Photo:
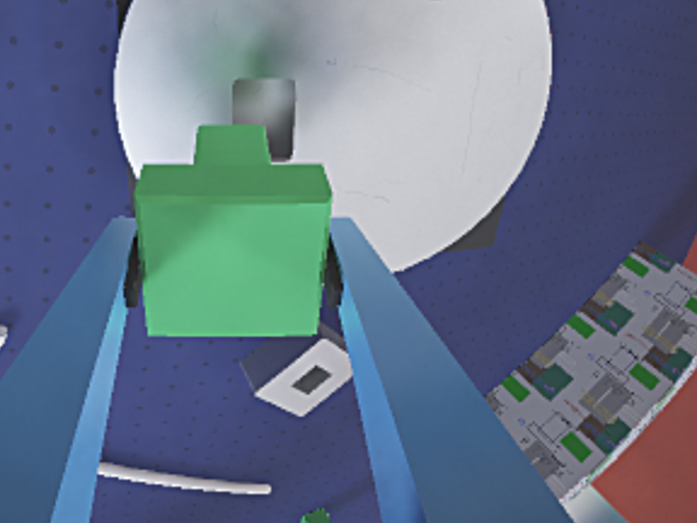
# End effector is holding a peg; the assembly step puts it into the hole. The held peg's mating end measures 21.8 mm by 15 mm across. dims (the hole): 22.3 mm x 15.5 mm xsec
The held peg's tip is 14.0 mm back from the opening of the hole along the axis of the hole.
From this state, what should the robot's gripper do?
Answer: Move the peg 8 mm right and 5 mm closer to the camera. Then guide it straight in.
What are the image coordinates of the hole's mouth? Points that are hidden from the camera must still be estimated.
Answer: (263, 121)
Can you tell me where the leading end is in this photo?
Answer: (230, 167)
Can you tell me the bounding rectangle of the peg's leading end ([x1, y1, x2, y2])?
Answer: [201, 126, 261, 204]
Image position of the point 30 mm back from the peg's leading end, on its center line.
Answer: (232, 244)
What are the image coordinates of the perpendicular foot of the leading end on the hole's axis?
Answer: (267, 146)
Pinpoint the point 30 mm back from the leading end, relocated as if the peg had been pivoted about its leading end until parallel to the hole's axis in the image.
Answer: (230, 244)
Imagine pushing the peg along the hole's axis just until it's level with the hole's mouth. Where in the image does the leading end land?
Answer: (231, 141)
